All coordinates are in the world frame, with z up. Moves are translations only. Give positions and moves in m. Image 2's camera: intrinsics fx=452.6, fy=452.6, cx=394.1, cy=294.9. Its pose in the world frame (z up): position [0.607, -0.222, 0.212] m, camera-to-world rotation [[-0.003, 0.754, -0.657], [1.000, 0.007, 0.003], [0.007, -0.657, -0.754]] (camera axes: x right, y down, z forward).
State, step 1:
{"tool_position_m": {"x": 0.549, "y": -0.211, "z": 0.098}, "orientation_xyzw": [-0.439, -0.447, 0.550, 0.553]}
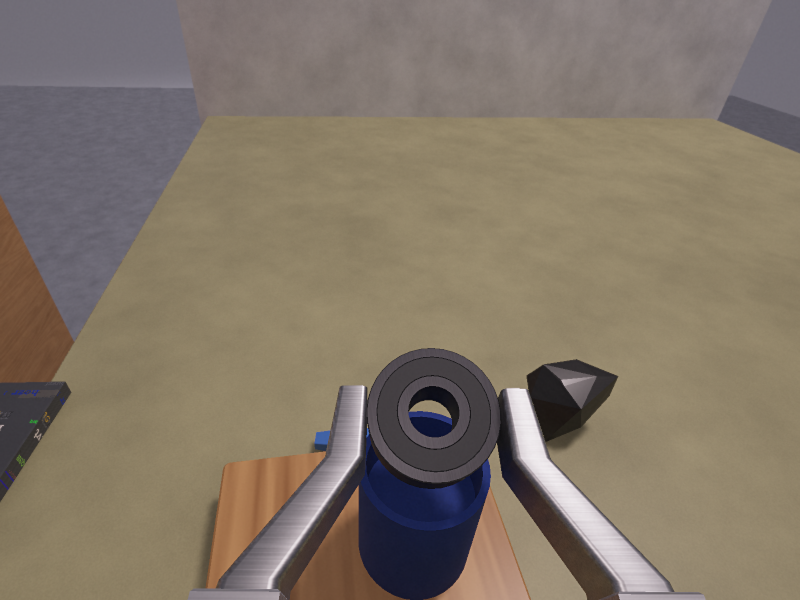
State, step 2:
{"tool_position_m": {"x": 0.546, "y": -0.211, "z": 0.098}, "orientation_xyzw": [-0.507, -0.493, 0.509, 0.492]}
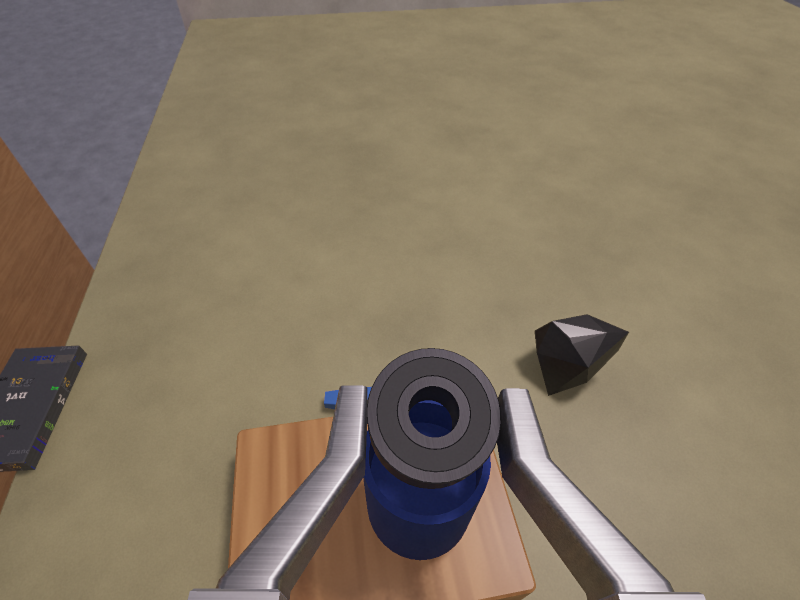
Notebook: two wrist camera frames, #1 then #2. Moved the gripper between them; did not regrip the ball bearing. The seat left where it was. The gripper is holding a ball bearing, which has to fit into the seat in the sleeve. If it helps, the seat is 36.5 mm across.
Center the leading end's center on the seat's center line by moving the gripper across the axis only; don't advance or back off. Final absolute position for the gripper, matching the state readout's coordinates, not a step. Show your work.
Now at {"x": 0.546, "y": -0.211, "z": 0.098}
Move by {"x": 0.003, "y": 0.000, "z": 0.000}
x: 0.546 + 0.003 = 0.549
y: -0.211 + 0.000 = -0.211
z: 0.098 + 0.000 = 0.098
Answer: {"x": 0.549, "y": -0.211, "z": 0.098}
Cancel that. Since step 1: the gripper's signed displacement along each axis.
{"x": -0.003, "y": 0.000, "z": 0.000}
